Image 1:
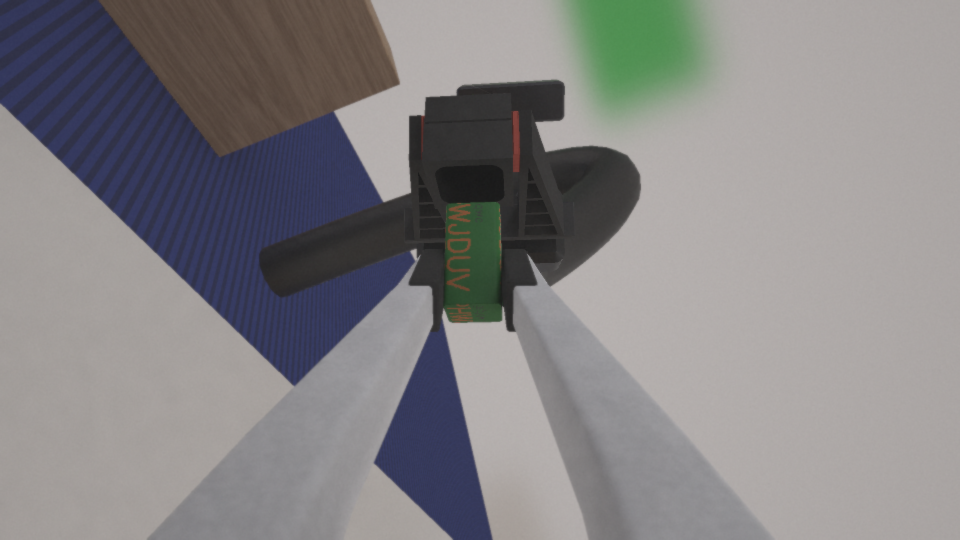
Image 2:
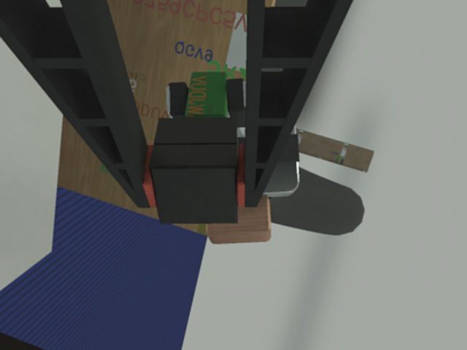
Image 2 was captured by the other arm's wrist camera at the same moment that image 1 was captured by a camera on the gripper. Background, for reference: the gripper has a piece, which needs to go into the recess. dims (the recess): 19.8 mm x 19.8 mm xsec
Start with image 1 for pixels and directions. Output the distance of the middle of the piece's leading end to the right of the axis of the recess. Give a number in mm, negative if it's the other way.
1.1
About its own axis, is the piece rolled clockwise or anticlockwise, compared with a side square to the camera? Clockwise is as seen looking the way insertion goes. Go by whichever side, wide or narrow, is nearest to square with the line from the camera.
Anticlockwise
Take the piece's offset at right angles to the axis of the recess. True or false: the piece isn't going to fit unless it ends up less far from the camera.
False
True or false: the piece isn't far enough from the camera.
True
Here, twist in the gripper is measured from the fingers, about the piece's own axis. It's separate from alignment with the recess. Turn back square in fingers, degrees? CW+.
+4°
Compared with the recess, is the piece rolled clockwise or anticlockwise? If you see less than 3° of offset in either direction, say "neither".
neither
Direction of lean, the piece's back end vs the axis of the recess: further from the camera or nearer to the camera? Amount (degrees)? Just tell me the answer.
0°
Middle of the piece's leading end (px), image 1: (474, 216)
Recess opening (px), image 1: (470, 185)
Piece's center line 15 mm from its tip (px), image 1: (474, 263)
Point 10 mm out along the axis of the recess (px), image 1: (470, 214)
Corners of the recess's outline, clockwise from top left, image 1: (433, 167), (503, 164), (504, 202), (442, 204)
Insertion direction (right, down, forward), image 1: [0.00, -0.91, 0.41]
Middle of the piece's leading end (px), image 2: (206, 131)
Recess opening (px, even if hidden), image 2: (200, 147)
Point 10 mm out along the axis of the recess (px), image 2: (202, 129)
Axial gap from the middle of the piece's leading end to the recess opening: 11.7 mm
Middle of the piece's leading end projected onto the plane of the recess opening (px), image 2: (204, 152)
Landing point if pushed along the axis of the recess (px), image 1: (474, 181)
